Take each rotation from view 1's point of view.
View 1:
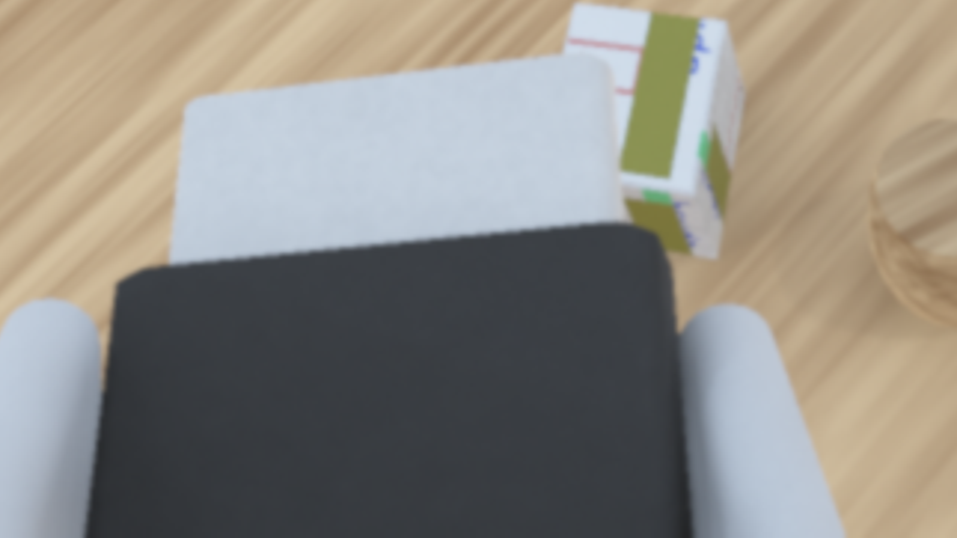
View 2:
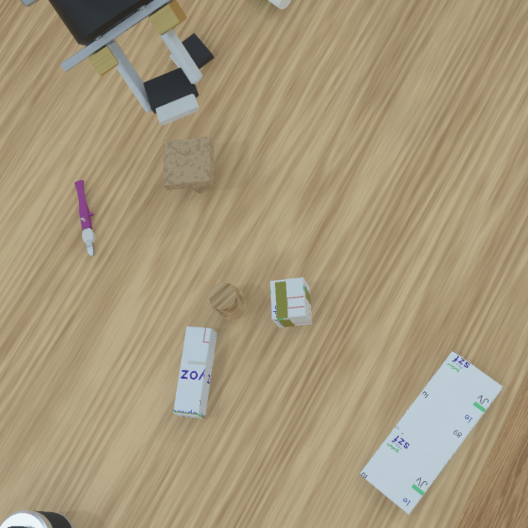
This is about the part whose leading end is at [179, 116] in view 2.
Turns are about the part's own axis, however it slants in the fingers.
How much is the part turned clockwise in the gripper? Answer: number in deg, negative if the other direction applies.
-16
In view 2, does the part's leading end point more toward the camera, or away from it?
toward
